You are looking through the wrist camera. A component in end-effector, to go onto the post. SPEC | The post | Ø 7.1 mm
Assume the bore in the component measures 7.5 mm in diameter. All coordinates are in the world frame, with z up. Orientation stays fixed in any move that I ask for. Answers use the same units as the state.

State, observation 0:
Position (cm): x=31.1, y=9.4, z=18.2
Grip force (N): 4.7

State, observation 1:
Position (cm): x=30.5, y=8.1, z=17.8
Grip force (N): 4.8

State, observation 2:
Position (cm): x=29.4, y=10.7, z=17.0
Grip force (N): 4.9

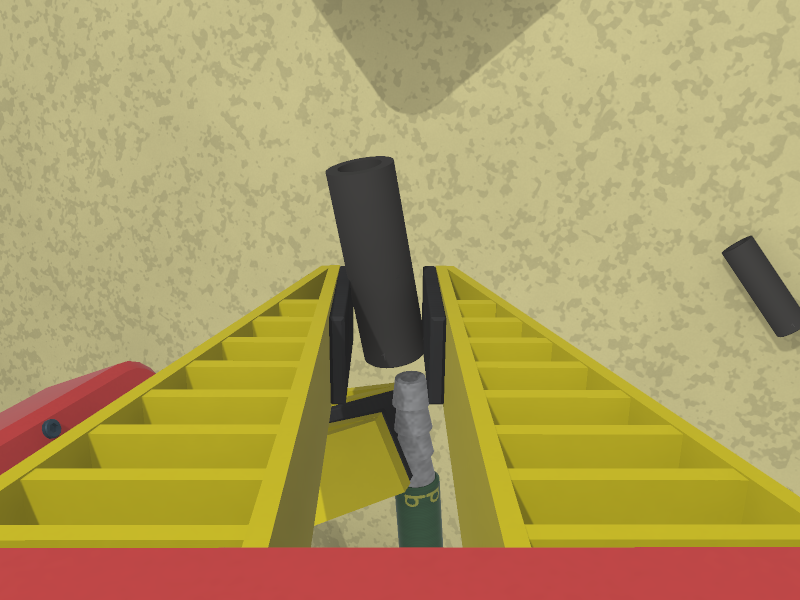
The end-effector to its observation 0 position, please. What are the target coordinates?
x=31.1, y=9.4, z=18.2
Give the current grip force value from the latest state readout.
4.9 N
